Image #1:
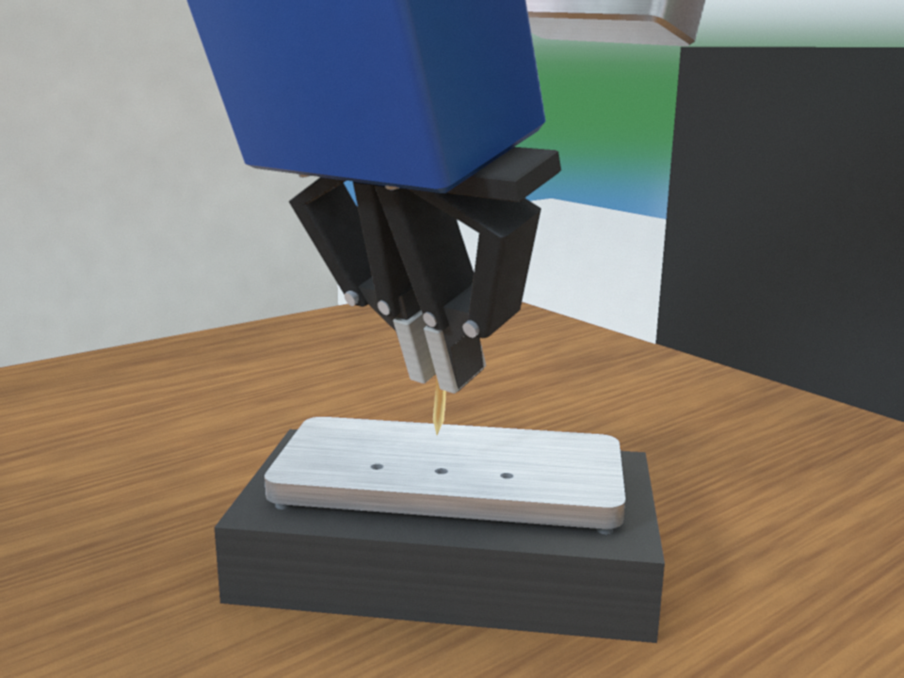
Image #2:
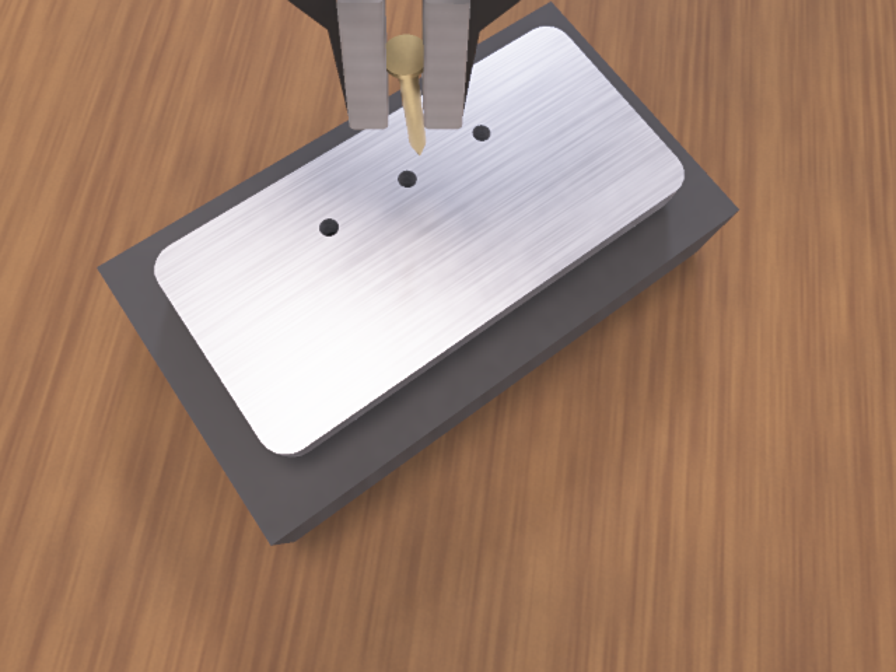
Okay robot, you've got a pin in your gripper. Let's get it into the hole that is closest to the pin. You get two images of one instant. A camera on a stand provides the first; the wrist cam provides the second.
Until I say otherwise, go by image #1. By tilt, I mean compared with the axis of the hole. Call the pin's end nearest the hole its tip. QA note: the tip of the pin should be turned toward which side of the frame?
Right

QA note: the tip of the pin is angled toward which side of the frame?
Left

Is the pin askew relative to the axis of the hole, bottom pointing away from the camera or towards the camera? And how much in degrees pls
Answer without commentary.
1.7° away

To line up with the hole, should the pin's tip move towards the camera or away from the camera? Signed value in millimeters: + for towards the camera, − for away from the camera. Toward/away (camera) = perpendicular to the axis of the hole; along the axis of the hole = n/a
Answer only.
2.5

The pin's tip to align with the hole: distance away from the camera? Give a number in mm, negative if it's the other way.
-2.5

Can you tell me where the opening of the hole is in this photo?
[441, 471]

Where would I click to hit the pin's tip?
[436, 435]

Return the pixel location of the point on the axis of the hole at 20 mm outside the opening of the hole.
[441, 413]

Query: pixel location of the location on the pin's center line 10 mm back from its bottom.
[439, 406]

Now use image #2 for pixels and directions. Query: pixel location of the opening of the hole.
[407, 179]

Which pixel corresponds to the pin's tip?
[419, 154]

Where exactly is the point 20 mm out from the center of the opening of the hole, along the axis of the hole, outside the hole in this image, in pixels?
[405, 128]

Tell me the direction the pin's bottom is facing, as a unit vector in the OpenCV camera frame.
[0.03, 0.24, 0.97]

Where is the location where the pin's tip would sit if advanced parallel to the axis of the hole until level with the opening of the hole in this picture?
[419, 182]

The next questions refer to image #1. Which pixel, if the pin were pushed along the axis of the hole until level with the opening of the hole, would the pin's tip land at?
[436, 467]

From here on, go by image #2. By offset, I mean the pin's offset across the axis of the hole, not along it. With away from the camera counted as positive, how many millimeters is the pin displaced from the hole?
-0.8 mm

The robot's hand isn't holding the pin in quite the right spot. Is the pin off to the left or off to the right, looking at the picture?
It's off to the right.

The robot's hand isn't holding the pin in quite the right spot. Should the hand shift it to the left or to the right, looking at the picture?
It should shift it to the left.
